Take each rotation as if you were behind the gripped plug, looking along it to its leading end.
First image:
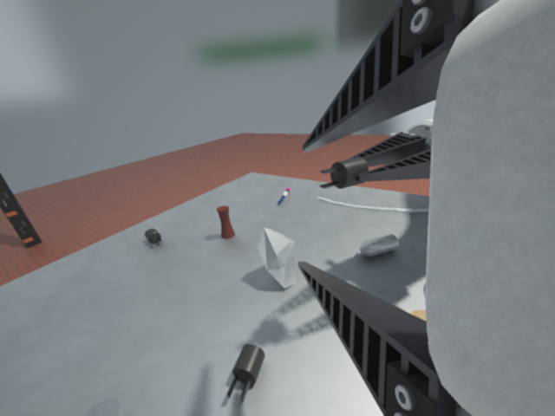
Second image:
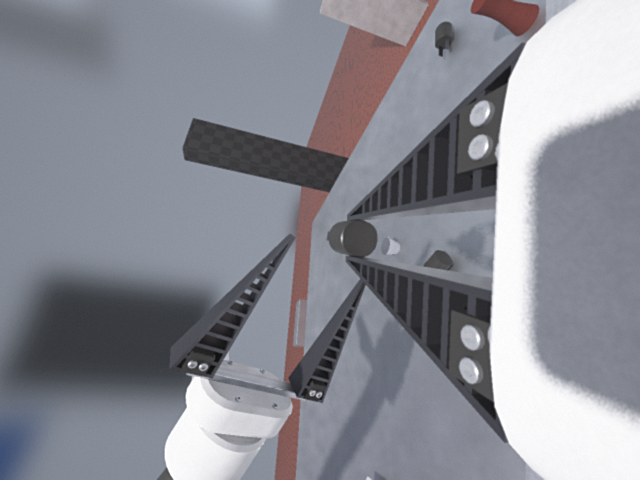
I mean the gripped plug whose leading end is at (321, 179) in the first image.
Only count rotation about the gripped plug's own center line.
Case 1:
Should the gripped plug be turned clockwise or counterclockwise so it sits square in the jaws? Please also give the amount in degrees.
8° counterclockwise
